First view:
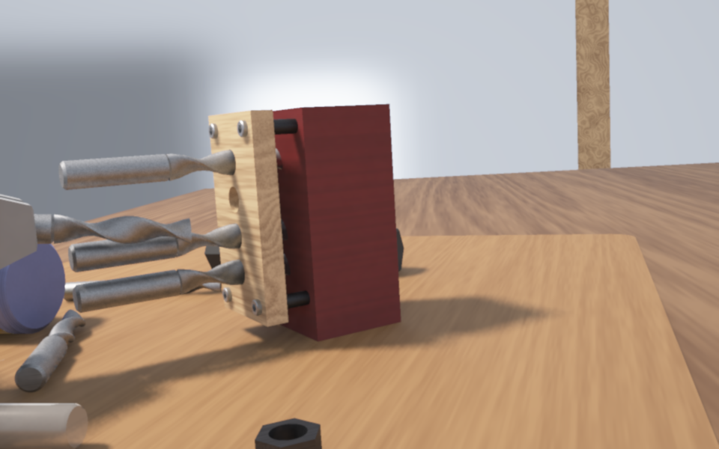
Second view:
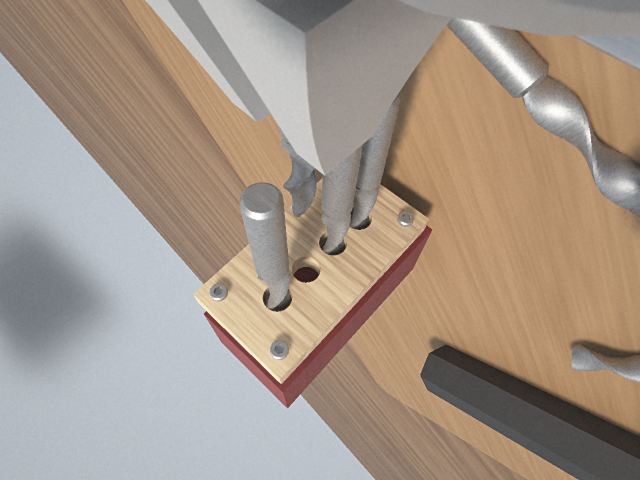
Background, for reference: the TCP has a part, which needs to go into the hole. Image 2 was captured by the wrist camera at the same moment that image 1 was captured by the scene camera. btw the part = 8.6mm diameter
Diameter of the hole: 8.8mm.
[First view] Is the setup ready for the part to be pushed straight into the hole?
Not yet. Swing the part's rear end 8 degrees down in the image and 8 degrees towards the camera, pivoting on its leading end. Move the part 8.3 mm up in the image and 8.4 mm away from the camera. Then slide it straight in.
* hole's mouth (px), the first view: (233, 199)
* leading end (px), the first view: (190, 230)
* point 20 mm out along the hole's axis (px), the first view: (175, 205)
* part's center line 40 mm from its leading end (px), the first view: (51, 229)
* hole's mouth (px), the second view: (306, 269)
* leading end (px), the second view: (299, 203)
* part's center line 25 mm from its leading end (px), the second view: (300, 162)
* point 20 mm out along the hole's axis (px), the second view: (305, 238)
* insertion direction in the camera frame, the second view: [0.00, 0.47, 0.88]
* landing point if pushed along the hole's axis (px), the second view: (300, 235)
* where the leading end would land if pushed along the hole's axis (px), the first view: (246, 223)
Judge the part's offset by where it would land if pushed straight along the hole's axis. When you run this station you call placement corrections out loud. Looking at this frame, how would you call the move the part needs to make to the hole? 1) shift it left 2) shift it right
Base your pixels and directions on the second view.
2
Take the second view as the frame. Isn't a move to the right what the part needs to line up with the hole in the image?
Yes
